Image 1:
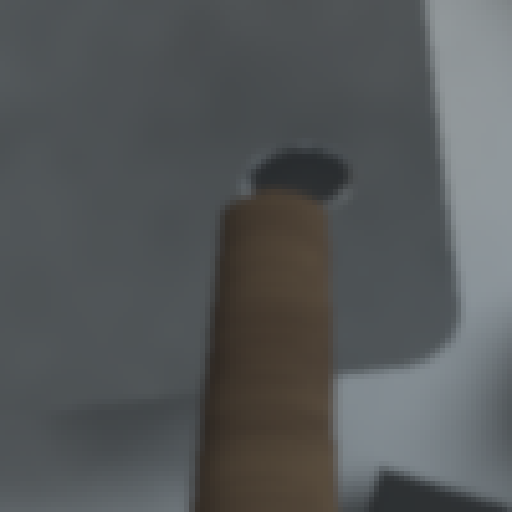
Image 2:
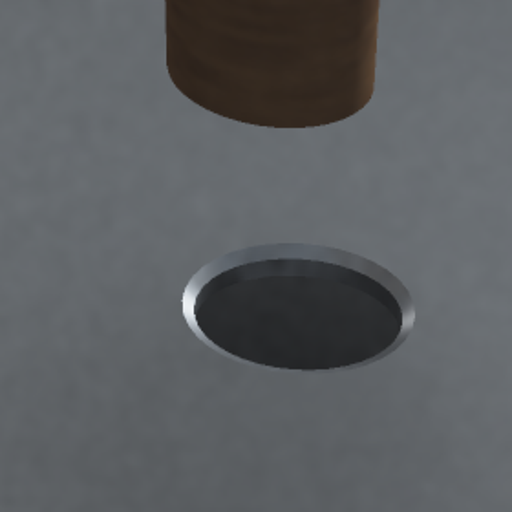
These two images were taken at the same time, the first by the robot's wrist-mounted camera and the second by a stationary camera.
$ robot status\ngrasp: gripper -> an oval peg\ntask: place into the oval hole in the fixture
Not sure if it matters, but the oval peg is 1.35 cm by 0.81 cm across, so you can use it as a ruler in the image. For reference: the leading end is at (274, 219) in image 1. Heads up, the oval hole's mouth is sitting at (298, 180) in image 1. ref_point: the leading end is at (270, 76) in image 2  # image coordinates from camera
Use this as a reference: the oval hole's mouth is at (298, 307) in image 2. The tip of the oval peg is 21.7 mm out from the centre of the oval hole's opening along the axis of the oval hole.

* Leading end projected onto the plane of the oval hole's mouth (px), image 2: (260, 256)
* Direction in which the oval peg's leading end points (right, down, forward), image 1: [0.01, -0.33, 0.94]
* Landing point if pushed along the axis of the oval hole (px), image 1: (273, 156)
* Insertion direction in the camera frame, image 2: [0.07, 0.49, 0.87]
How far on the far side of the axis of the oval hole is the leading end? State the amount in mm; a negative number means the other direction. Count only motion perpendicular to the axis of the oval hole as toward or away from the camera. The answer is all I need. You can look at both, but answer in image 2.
4.0
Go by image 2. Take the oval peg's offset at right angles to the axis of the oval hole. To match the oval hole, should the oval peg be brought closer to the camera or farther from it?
Closer
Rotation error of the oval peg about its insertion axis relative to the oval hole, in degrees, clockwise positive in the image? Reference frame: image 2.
+8
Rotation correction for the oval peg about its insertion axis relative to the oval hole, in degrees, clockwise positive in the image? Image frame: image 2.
-8
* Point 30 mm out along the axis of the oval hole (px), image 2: (316, 54)
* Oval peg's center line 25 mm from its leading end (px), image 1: (271, 313)
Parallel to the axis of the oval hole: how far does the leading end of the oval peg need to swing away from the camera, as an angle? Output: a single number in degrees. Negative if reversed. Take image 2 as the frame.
-1
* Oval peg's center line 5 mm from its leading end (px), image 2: (270, 32)
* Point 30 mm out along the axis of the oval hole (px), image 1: (302, 273)
